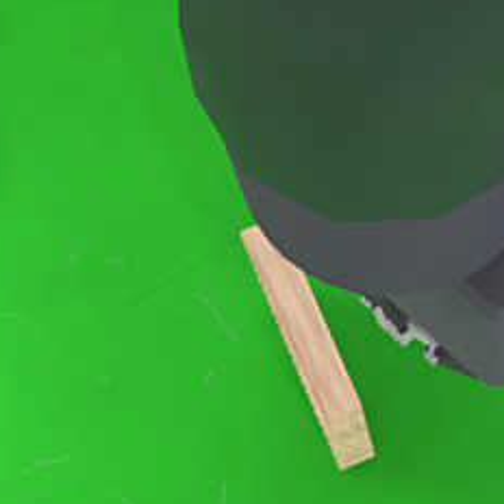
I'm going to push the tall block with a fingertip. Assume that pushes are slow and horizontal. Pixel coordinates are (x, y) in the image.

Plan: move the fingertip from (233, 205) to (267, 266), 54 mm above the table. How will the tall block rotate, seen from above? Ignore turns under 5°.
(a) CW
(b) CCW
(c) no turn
c
